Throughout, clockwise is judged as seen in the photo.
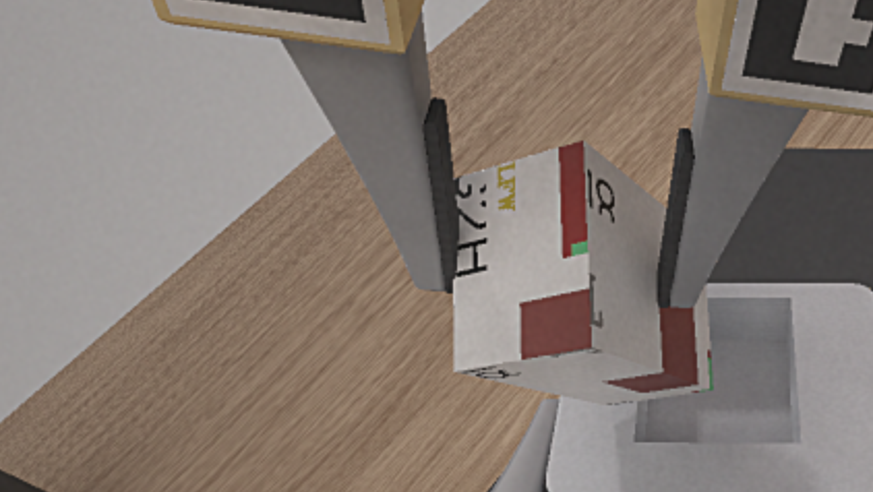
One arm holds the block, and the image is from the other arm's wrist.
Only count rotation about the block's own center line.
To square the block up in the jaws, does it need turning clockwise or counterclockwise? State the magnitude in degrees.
Clockwise, 5 deg
